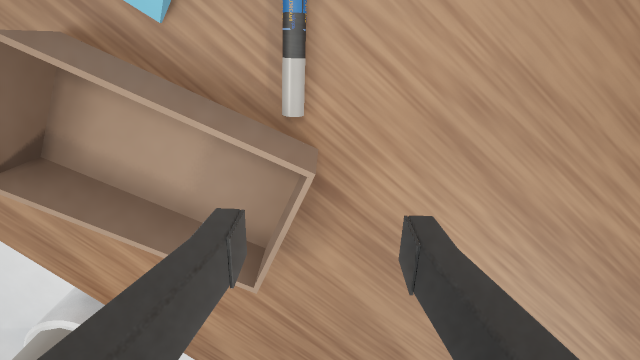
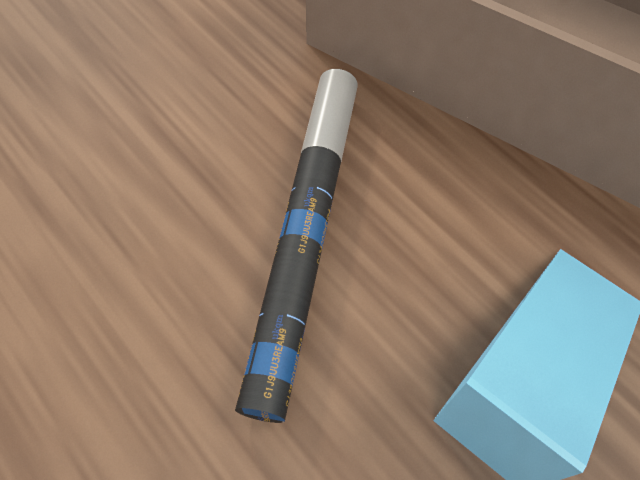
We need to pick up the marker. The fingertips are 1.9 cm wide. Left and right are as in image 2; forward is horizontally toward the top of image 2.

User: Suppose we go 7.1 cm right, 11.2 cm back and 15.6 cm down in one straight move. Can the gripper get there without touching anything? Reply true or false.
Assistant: false
